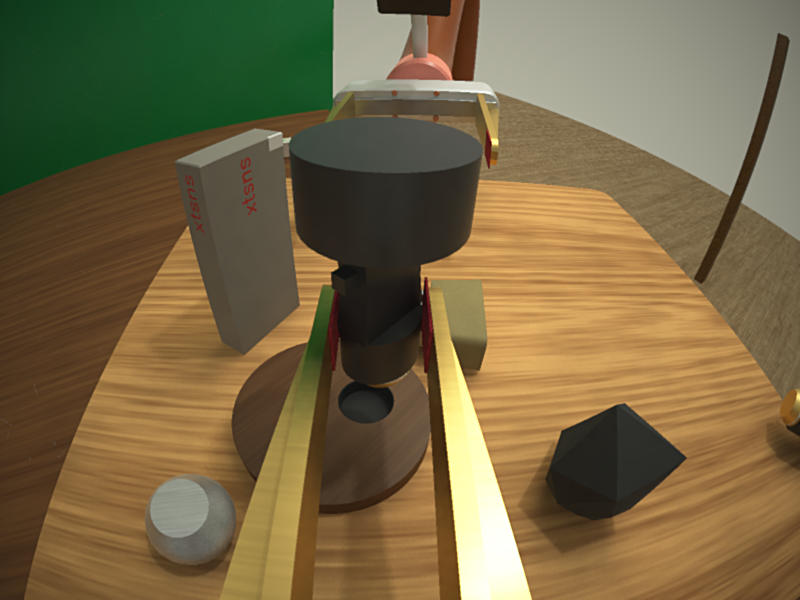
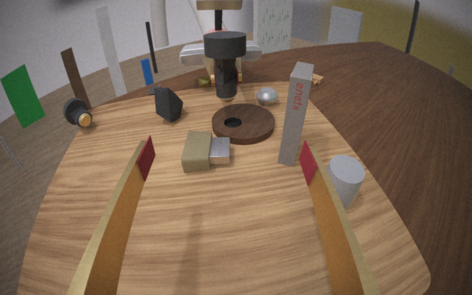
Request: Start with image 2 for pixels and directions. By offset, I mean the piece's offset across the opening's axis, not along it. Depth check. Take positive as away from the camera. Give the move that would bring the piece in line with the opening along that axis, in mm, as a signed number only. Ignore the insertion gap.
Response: -7.9
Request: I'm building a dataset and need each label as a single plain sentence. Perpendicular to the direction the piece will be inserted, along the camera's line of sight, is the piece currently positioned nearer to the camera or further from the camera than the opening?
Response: It is positioned further from the camera.
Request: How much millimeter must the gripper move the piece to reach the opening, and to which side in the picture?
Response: 6.2 mm to the right
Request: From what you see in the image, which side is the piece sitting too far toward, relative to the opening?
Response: The left
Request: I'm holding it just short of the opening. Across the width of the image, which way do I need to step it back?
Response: To the right.
